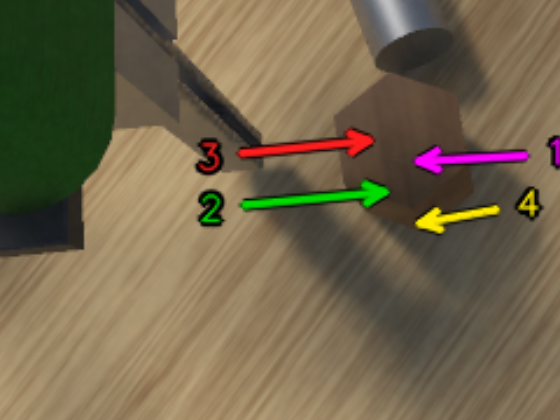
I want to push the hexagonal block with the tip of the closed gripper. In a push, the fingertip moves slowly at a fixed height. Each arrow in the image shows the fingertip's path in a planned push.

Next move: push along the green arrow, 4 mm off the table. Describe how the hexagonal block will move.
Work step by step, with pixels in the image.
The push goes from [244, 204] to [384, 192].
In the image, it goes mostly right.
The center of mass is at [408, 156]. Projected to the push's height, it's at [413, 167].
The push's line passes below the center of mass.
Pushing right, below the center of mass, turns it counterclockwise.
Answer: It slides, and turns counterclockwise by about 10° (seen from above).
